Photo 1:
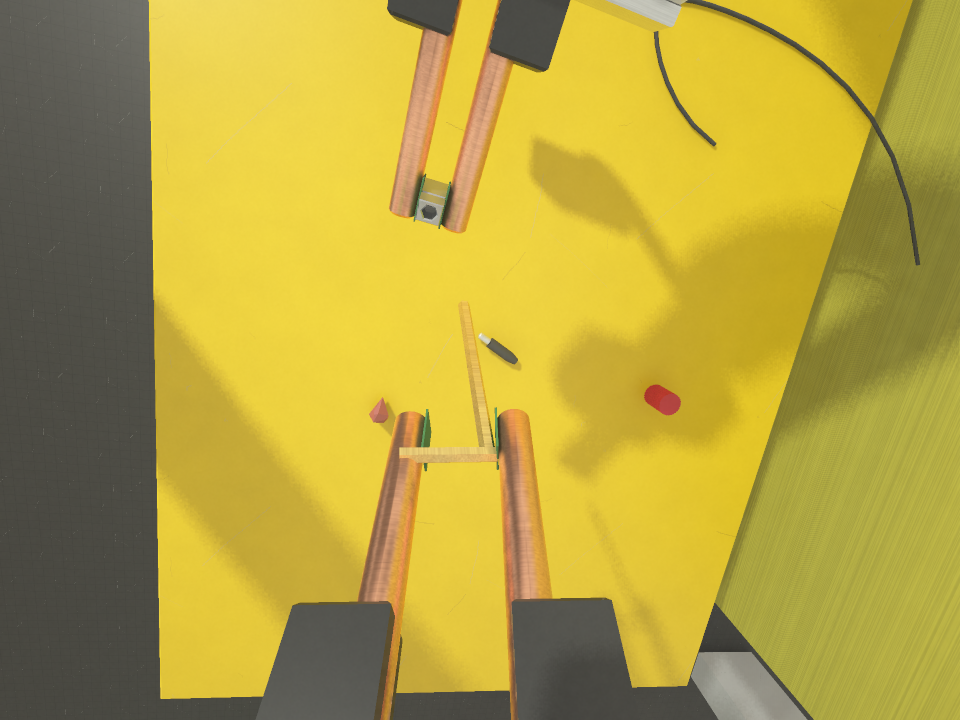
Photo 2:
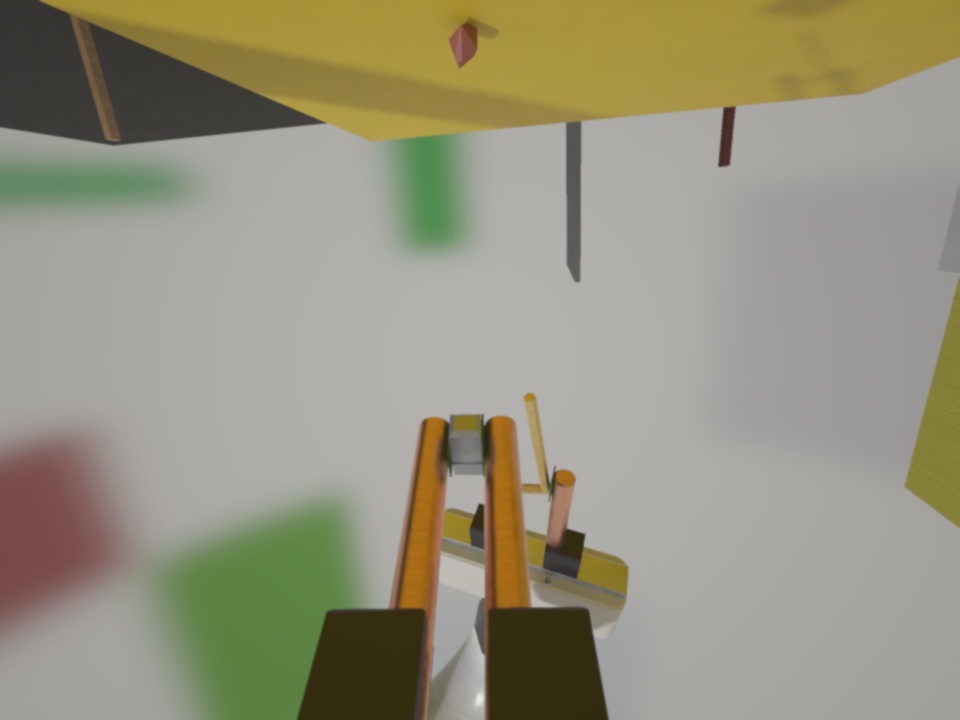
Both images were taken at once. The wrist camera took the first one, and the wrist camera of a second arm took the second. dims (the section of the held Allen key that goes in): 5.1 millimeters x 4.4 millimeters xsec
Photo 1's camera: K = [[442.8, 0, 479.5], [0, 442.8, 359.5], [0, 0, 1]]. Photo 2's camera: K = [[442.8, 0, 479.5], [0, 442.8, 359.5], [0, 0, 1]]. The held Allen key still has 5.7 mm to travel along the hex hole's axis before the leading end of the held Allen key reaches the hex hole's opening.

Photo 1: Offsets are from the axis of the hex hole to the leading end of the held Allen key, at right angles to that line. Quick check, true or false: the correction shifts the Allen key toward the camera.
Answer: True
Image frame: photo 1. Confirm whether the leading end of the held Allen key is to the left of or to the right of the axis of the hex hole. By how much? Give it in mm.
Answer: Right, 20 mm
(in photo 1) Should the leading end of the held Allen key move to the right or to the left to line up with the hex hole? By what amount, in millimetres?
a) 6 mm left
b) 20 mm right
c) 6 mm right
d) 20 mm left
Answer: d
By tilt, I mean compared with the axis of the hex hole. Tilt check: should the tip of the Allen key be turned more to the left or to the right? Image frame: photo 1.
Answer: right
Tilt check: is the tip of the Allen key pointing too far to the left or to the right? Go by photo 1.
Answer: left
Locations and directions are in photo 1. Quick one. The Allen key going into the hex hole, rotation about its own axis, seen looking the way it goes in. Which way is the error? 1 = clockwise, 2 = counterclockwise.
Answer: 2
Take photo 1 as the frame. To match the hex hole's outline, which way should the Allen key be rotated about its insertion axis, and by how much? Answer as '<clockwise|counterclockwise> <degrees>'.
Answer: clockwise 8
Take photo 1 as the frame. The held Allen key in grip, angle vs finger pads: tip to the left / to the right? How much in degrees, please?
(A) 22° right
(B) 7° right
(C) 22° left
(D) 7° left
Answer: D
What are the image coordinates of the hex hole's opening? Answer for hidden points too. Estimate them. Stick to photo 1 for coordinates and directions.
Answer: (429, 213)
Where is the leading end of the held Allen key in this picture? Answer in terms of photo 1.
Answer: (463, 304)
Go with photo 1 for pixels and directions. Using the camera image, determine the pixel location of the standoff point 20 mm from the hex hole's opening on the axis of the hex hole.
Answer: (422, 237)
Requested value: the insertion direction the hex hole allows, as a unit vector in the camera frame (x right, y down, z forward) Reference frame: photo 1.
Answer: [0.03, -0.67, 0.74]
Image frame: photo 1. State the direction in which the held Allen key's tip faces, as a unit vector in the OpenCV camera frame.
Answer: [-0.12, -0.69, 0.71]
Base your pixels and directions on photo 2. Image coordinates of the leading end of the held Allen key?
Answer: (529, 396)
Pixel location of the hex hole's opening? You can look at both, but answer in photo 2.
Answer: (469, 464)
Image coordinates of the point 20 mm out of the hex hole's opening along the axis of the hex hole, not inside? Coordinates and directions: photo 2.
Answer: (472, 491)
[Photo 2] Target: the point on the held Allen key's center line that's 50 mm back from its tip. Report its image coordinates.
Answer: (541, 462)
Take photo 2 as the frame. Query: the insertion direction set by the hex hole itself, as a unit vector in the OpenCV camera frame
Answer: [-0.04, -0.69, -0.73]
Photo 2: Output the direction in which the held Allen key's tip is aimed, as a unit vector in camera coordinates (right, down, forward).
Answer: [-0.19, -0.68, -0.71]
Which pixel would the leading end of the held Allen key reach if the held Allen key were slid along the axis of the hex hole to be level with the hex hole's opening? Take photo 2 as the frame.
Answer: (530, 387)
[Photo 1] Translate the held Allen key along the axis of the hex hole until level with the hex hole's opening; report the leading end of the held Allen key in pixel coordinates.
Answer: (464, 297)
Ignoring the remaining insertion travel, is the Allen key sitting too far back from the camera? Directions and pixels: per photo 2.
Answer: Yes.
